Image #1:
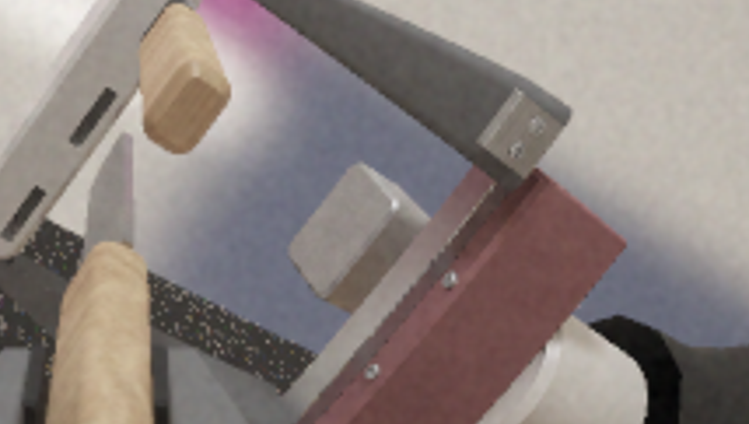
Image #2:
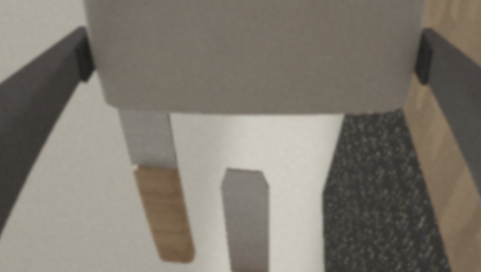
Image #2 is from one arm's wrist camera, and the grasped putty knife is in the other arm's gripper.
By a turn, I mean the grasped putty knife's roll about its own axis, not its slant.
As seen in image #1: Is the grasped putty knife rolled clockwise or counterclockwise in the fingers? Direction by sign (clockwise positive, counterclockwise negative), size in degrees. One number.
30
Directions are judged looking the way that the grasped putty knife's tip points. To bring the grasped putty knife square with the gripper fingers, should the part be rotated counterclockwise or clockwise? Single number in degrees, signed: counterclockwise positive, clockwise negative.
30
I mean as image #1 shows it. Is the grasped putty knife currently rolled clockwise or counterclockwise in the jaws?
clockwise
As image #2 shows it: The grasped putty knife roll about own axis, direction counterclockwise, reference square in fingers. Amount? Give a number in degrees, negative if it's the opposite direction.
30
